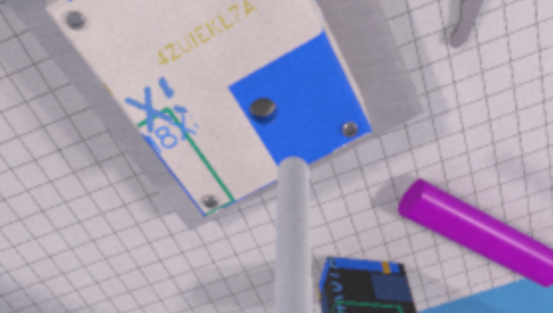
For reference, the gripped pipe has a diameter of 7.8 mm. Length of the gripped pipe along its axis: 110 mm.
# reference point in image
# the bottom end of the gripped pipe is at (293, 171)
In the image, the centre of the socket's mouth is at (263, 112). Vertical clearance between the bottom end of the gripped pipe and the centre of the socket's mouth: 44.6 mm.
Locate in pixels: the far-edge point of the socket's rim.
(265, 125)
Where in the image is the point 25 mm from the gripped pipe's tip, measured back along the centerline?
(293, 227)
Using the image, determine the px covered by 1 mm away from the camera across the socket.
3.2
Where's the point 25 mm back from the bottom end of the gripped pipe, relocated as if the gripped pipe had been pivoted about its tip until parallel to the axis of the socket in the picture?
(304, 234)
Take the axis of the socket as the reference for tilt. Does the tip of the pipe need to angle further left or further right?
Further left
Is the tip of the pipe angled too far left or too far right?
Too far right
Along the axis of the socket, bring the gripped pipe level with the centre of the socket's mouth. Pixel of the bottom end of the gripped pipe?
(277, 79)
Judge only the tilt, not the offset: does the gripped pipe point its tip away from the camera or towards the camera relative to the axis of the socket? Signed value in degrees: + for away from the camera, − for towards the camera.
5
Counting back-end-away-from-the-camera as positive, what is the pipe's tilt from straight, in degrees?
-5 degrees
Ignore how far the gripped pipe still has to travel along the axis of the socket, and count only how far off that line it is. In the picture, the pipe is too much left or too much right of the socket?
Too much right
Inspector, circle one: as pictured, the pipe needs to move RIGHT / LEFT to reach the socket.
Left
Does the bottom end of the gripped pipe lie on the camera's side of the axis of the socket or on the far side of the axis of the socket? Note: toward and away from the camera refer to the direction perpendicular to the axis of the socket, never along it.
Camera's side
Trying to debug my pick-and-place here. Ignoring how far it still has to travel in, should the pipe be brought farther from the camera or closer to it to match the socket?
Farther
